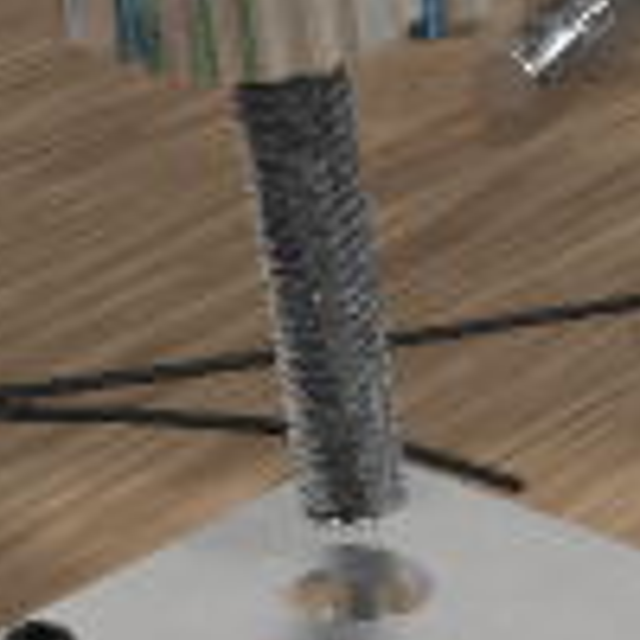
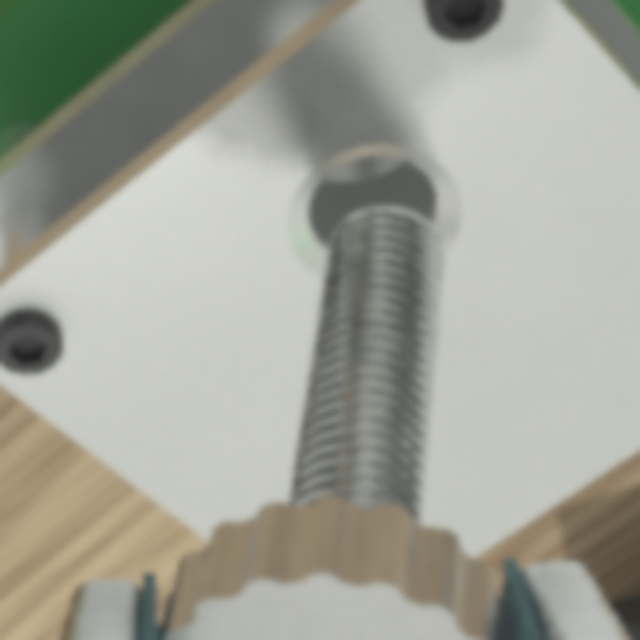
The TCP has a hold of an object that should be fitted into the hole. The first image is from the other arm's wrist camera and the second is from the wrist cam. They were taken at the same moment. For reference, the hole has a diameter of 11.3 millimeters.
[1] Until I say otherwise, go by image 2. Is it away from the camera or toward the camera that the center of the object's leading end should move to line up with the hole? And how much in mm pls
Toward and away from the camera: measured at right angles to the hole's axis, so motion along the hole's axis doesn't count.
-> away, 1.4 mm
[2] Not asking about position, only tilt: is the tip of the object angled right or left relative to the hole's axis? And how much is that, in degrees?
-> right, 11.7°
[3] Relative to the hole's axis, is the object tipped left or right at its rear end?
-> left
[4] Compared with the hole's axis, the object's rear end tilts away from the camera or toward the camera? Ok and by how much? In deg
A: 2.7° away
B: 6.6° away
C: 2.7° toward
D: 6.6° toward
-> C
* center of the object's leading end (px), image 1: [354, 506]
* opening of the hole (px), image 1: [352, 582]
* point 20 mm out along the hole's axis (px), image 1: [367, 373]
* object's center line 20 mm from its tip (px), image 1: [322, 298]
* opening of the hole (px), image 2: [374, 219]
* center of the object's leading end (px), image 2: [387, 251]
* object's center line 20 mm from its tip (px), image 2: [367, 407]
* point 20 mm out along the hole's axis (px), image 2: [408, 366]
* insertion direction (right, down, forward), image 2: [-0.10, -0.66, 0.74]
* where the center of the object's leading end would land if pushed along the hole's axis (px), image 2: [376, 204]
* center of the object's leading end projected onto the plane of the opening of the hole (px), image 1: [350, 574]
